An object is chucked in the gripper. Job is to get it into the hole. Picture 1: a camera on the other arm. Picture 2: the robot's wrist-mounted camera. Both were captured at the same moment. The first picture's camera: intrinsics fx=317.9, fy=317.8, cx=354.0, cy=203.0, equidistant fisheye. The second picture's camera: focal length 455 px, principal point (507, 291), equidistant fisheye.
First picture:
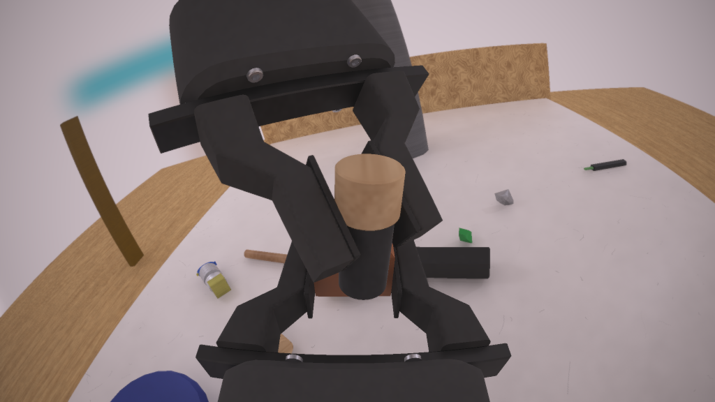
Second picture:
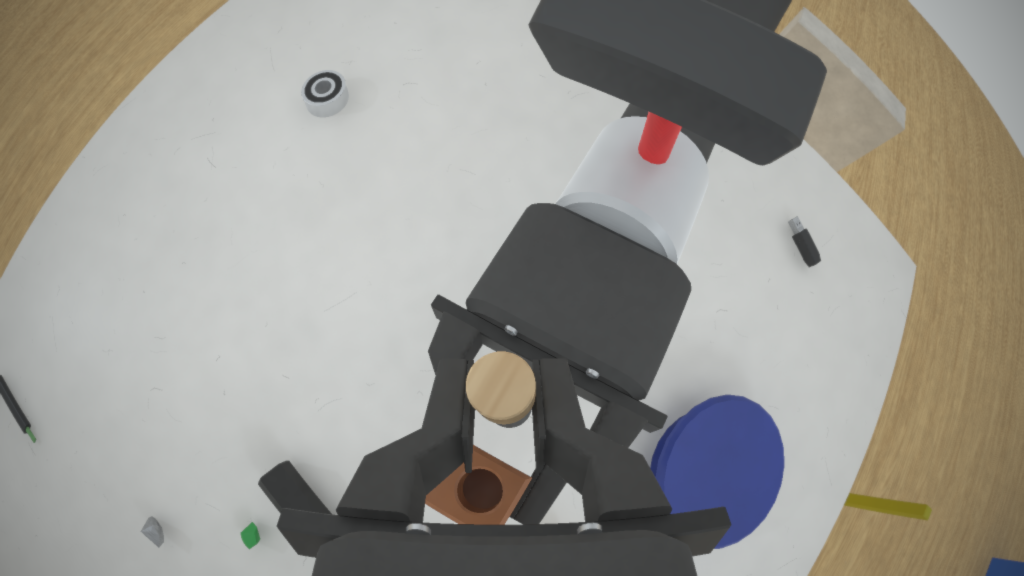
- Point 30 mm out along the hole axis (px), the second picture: (470, 496)
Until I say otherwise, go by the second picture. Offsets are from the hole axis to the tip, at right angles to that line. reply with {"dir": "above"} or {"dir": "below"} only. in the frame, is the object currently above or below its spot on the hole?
{"dir": "above"}
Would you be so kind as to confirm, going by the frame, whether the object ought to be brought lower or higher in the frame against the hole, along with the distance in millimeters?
Lower, 29.4 mm
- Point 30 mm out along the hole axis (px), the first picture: (345, 166)
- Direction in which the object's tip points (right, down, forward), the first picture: [-0.03, 0.86, 0.51]
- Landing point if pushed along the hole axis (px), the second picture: (509, 407)
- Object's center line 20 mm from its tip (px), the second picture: (505, 397)
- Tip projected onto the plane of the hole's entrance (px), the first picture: (362, 290)
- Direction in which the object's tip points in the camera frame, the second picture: [0.06, 0.37, 0.93]
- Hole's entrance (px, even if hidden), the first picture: (346, 234)
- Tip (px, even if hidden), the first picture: (362, 285)
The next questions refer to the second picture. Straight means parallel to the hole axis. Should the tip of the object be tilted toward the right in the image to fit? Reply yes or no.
no
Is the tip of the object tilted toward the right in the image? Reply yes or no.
yes
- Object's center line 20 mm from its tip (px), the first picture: (365, 236)
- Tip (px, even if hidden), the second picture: (509, 406)
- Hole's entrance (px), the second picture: (479, 491)
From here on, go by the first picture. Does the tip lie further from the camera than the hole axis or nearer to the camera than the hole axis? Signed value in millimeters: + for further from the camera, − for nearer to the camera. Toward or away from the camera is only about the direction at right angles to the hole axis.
-30.6
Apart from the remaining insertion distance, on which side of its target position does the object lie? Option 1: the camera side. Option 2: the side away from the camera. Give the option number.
1
